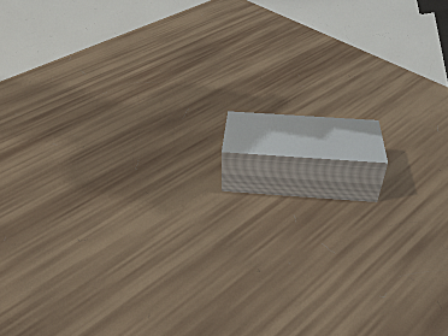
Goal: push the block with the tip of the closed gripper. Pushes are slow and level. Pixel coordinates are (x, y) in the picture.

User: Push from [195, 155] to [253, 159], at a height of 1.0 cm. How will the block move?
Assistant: It slides along with almost no turn.
